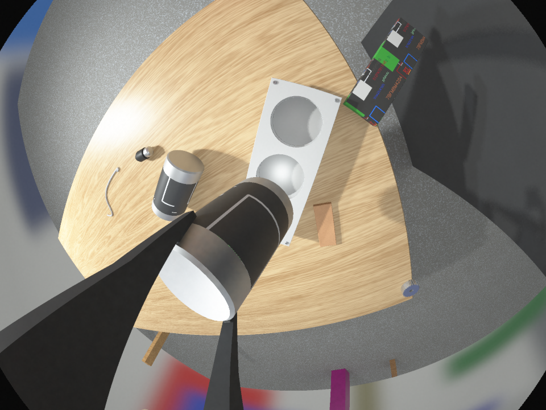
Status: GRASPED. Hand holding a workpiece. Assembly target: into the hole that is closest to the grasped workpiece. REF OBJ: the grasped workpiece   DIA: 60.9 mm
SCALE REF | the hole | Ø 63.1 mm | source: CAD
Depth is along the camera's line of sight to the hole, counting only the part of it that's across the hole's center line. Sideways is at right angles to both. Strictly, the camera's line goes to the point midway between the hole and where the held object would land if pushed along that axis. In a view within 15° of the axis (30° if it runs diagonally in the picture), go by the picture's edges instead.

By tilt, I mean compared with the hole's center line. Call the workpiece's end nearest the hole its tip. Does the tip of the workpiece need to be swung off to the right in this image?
No.
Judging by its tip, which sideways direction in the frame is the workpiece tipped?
Right
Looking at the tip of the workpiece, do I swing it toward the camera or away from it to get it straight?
Away
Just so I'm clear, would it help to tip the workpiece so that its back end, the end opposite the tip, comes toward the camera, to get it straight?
Yes
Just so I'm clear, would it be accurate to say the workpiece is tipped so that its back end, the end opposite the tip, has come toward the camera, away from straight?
No
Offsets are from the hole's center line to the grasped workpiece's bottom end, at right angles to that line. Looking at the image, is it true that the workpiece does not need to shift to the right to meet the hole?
No
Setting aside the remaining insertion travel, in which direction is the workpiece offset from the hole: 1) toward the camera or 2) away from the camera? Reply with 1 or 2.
2
